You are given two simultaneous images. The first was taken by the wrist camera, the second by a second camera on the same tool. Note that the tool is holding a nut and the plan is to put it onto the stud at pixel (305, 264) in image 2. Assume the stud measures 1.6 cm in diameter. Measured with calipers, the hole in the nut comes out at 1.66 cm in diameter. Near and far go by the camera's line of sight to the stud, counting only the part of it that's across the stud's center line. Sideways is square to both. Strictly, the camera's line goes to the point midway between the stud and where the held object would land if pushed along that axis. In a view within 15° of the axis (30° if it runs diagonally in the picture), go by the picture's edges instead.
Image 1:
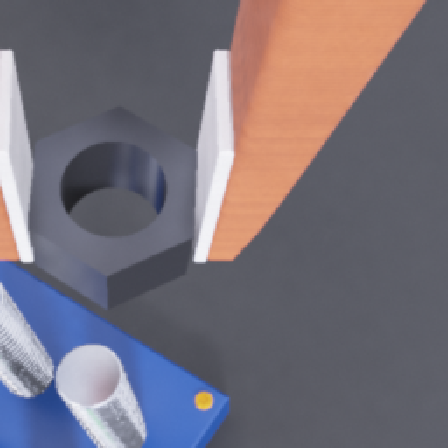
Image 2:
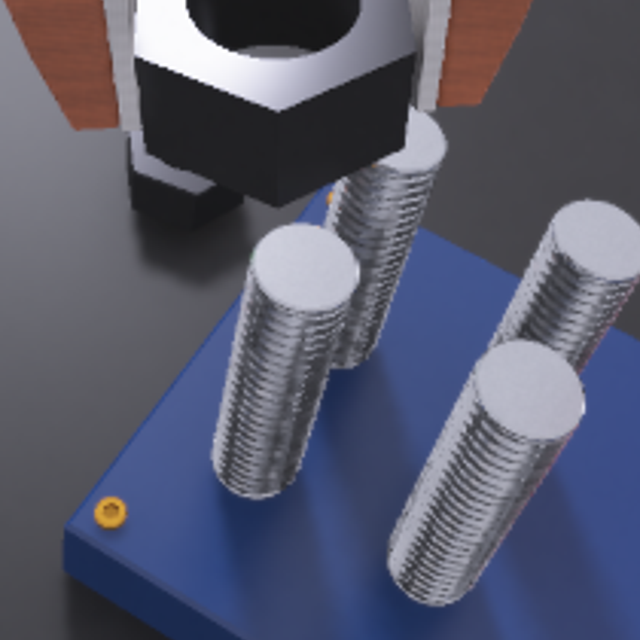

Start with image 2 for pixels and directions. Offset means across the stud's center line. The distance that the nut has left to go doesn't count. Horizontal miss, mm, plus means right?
-8 mm
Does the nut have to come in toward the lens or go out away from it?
out
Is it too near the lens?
Yes
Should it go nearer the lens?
No
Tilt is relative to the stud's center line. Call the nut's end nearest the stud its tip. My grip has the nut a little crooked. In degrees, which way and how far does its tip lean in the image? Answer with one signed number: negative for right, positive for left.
-8°
